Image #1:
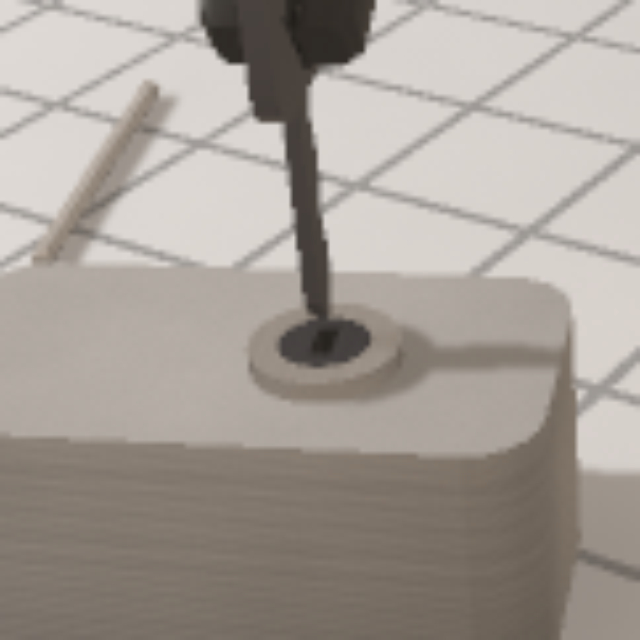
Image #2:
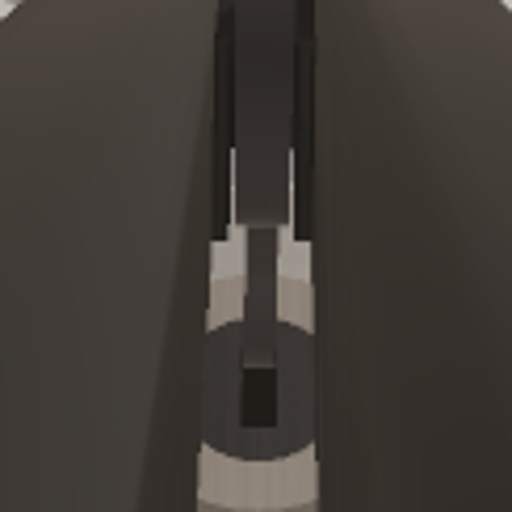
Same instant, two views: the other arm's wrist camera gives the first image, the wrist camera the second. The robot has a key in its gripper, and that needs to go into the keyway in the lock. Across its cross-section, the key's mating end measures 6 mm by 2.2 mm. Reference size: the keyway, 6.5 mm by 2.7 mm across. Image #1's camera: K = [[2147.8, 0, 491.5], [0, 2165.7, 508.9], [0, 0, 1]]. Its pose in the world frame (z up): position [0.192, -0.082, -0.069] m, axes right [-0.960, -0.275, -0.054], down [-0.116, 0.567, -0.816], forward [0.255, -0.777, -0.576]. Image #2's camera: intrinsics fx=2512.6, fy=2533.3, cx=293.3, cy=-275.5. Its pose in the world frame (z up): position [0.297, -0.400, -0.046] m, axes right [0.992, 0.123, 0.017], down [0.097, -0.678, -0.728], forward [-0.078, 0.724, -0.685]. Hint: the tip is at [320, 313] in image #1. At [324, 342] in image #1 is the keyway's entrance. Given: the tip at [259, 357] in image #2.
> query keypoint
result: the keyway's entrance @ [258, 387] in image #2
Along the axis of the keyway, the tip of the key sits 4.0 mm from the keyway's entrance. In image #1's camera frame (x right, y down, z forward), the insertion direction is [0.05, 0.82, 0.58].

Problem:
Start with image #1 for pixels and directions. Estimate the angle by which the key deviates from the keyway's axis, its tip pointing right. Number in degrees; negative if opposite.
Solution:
0

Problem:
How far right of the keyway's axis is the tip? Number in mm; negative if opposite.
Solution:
0.0
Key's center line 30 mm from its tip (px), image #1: [294, 90]
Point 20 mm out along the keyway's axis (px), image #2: [260, 224]
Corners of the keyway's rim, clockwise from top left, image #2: [240, 348], [277, 349], [276, 427], [238, 427]
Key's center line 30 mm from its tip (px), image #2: [264, 93]
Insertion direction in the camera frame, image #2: [-0.02, 0.73, 0.68]
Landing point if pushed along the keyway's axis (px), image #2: [259, 388]
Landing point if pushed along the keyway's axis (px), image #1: [324, 341]
